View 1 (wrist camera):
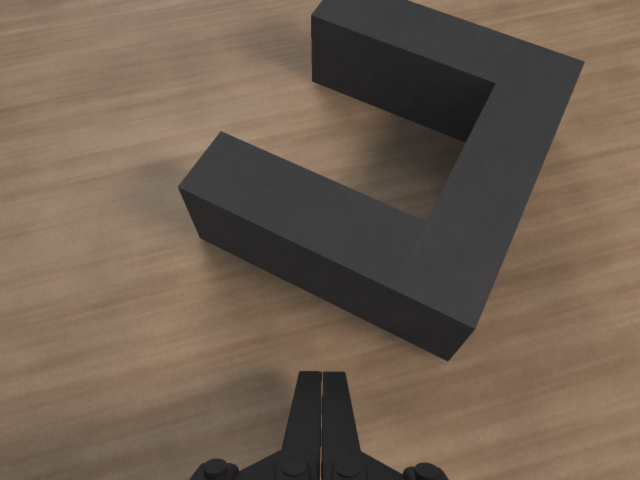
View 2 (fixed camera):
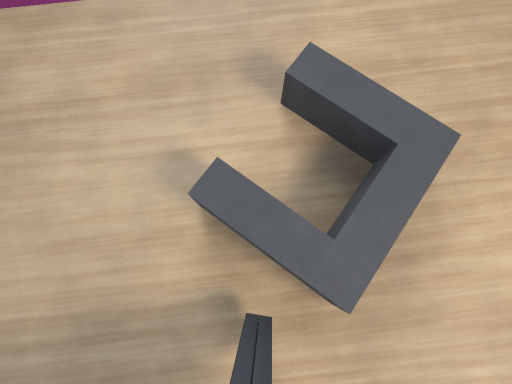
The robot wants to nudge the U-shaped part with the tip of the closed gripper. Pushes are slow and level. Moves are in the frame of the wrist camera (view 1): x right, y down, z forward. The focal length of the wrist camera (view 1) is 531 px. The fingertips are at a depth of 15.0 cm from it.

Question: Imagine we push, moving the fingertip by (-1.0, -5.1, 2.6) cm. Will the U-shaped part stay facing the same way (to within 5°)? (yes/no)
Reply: no

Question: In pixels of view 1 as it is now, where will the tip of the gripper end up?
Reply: (291, 229)

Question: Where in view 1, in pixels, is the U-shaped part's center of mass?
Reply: (411, 160)

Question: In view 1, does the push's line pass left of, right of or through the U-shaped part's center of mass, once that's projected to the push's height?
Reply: Left of it
